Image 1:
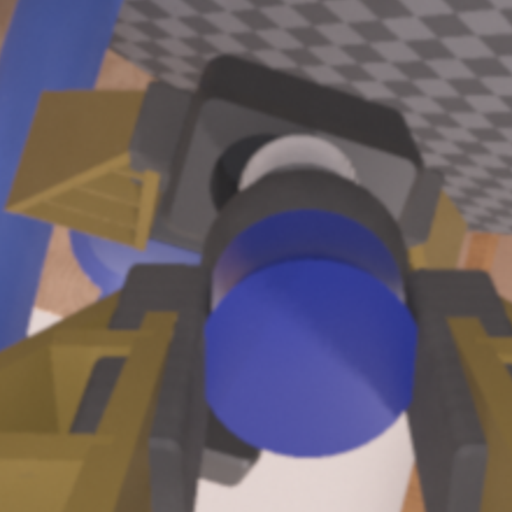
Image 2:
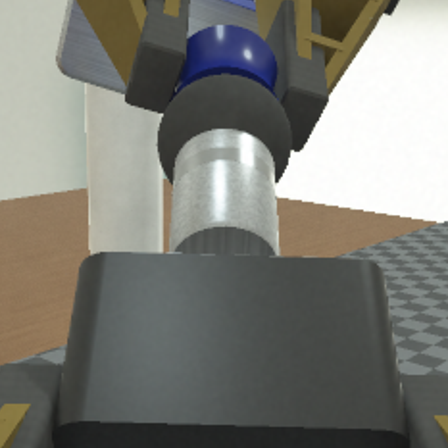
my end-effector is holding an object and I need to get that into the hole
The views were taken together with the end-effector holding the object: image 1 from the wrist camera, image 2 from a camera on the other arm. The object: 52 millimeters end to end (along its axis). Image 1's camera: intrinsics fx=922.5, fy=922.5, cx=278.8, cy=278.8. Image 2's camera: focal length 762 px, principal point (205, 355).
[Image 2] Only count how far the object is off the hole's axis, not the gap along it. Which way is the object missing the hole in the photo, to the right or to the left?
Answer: It's missing it to the right.
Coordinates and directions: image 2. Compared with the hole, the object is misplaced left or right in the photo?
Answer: Right
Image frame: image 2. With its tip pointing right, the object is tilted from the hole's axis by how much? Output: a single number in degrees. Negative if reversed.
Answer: 0
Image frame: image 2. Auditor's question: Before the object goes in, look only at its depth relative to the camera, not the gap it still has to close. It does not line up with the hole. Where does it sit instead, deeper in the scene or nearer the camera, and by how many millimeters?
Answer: Deeper in the scene, 5 mm
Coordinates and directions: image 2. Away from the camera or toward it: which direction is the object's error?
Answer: Away from the camera.
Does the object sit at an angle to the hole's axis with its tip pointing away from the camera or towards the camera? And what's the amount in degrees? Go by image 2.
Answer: Towards, 2 degrees
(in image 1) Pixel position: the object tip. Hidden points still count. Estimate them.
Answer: (299, 192)
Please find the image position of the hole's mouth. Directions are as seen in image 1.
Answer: (264, 187)
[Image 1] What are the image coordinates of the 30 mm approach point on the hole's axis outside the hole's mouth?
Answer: (260, 263)
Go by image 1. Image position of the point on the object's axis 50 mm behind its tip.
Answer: (309, 352)
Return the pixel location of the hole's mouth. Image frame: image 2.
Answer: (196, 310)
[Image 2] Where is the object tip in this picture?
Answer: (223, 266)
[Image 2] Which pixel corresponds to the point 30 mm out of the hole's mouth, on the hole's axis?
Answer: (202, 166)
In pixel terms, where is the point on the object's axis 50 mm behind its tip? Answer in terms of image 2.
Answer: (224, 81)
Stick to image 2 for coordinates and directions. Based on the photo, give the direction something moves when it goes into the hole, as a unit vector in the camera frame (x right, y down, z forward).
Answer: [-0.02, 0.81, -0.59]
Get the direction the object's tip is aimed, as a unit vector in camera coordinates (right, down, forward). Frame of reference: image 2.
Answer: [-0.02, 0.79, -0.62]
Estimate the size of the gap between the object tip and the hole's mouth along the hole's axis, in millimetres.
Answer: 13 mm
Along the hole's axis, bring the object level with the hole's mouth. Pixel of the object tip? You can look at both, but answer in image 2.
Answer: (223, 334)
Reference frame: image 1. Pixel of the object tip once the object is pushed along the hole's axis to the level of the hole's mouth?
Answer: (298, 164)
